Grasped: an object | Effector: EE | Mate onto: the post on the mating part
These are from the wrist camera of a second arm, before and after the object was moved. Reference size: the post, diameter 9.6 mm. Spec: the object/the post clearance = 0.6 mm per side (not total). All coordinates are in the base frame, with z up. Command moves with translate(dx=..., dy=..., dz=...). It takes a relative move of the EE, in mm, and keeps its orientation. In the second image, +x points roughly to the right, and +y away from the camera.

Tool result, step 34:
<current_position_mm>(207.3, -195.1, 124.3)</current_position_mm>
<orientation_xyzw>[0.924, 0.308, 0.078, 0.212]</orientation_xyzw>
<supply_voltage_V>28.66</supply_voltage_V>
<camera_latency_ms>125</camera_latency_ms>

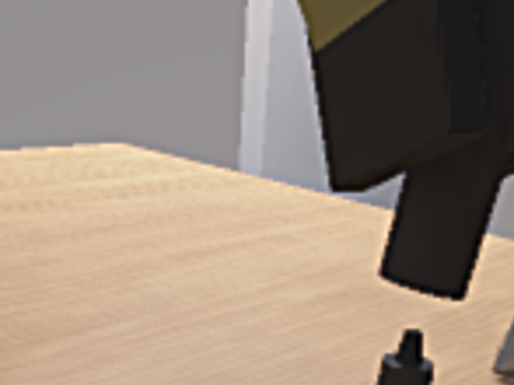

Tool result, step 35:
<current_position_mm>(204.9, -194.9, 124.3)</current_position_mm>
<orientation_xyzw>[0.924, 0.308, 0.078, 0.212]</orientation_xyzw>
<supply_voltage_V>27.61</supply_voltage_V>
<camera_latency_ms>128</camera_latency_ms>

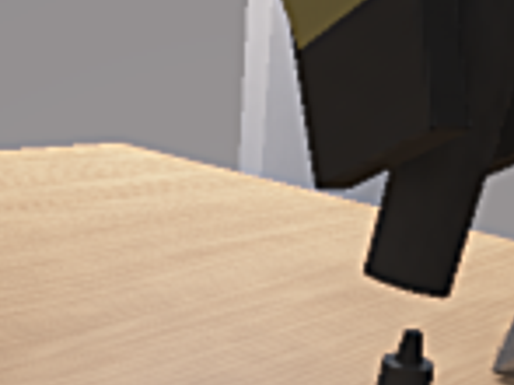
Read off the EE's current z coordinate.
124.3
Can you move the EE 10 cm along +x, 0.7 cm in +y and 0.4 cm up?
translate(dx=100.0, dy=7.0, dz=4.0)
